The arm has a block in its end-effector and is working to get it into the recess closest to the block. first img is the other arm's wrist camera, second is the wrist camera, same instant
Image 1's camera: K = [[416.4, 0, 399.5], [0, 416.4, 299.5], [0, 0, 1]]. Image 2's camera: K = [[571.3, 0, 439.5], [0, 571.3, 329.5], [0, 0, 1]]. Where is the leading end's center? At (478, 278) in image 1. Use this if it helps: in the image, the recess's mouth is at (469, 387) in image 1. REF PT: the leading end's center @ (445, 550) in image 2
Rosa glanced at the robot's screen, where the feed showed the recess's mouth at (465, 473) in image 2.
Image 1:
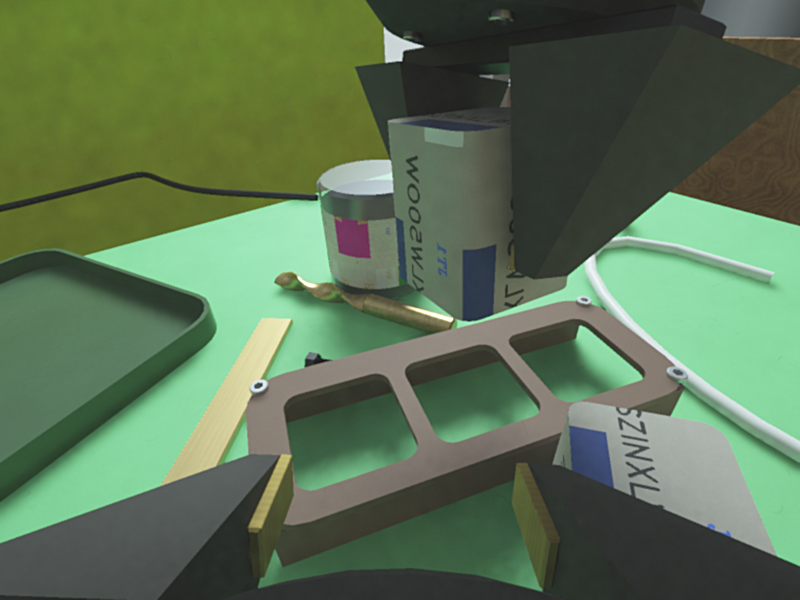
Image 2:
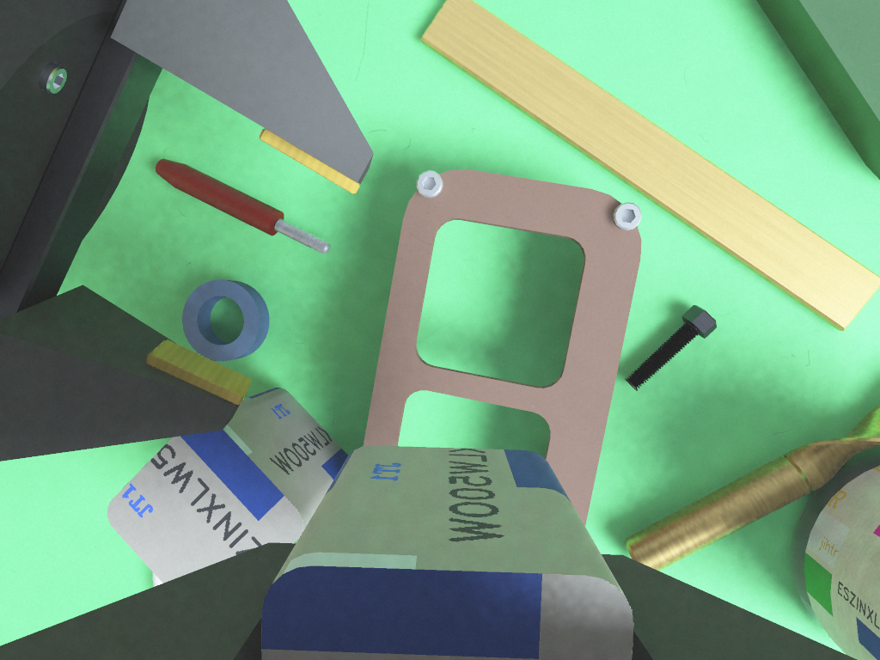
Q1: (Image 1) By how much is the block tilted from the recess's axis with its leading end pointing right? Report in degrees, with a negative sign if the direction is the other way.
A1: 3

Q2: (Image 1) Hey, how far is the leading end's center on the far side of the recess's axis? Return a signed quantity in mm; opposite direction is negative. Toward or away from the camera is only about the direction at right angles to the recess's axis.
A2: -0.3

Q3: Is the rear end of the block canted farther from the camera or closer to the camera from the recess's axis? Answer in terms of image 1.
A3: farther

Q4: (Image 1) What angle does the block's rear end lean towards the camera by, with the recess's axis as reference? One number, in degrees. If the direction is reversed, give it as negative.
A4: -5

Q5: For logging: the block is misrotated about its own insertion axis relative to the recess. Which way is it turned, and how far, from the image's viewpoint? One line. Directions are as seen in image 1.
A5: counterclockwise 9 degrees

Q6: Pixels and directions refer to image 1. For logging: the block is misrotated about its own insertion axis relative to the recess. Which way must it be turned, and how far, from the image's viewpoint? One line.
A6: clockwise 9 degrees

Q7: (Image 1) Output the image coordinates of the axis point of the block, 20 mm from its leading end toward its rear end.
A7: (480, 214)

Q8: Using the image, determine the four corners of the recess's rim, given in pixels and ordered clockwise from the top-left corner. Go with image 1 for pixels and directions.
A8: (400, 366), (489, 341), (547, 411), (442, 447)

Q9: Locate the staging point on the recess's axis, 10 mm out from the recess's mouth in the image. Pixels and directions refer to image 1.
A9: (470, 367)

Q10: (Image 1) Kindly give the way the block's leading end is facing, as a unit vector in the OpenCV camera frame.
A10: [0.07, 0.87, 0.48]

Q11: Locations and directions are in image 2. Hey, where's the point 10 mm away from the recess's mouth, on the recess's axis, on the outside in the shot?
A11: (462, 485)

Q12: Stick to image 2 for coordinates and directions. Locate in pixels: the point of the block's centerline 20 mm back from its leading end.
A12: (444, 611)

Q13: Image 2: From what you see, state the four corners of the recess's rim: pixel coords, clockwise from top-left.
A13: (406, 386), (554, 416), (525, 561), (380, 528)

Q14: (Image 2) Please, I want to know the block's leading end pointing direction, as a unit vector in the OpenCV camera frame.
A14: [0.01, -0.07, 1.00]

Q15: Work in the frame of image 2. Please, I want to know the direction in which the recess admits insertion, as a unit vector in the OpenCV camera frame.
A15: [0.12, -0.05, 0.99]

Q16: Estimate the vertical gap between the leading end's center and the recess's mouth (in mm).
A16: 47.2

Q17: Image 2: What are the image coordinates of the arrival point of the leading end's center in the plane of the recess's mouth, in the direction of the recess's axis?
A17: (464, 473)

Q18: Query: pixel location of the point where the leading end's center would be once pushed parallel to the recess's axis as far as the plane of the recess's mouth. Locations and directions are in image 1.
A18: (469, 387)

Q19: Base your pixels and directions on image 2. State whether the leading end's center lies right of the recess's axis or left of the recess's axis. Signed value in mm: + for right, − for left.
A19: -0.3
